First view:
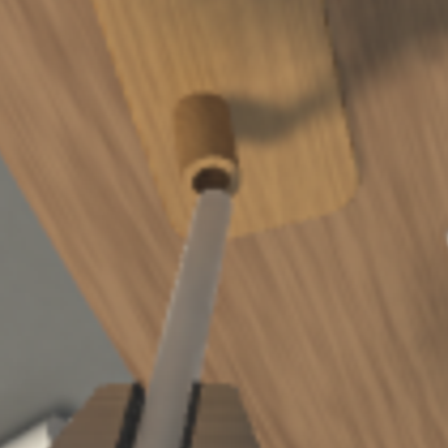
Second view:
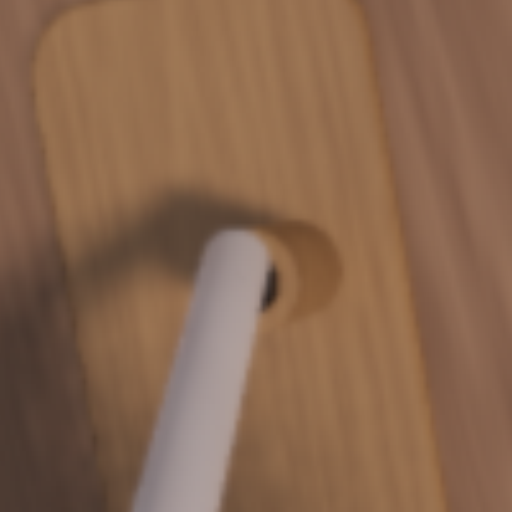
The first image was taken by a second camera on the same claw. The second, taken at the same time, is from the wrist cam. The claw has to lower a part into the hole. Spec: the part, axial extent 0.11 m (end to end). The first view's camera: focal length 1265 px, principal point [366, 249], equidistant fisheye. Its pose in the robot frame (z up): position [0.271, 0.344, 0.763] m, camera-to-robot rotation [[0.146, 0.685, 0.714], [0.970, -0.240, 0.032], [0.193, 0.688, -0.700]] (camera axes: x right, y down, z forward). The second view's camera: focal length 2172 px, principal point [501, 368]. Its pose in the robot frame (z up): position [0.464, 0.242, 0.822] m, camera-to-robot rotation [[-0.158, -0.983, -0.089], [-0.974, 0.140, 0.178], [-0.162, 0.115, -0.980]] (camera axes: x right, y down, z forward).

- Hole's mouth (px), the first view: [211, 181]
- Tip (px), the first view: [214, 205]
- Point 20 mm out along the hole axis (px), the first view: [220, 243]
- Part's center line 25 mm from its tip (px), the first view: [203, 255]
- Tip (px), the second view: [236, 259]
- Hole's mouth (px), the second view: [246, 282]
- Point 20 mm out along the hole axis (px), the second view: [201, 295]
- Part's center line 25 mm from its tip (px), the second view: [216, 342]
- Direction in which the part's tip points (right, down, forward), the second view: [-0.02, -0.43, 0.90]
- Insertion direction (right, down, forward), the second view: [0.16, -0.11, 0.98]
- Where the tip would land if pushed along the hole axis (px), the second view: [246, 257]
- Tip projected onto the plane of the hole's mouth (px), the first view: [212, 192]

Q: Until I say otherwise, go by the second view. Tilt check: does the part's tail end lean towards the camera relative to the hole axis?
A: Yes

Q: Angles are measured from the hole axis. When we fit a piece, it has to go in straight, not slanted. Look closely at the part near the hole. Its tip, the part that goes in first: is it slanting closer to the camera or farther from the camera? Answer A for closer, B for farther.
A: B

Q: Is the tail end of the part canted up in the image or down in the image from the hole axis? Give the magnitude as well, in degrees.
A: 21 degrees down

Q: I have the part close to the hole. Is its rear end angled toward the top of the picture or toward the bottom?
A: Bottom

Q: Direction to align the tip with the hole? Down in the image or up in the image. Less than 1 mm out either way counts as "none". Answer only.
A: Down
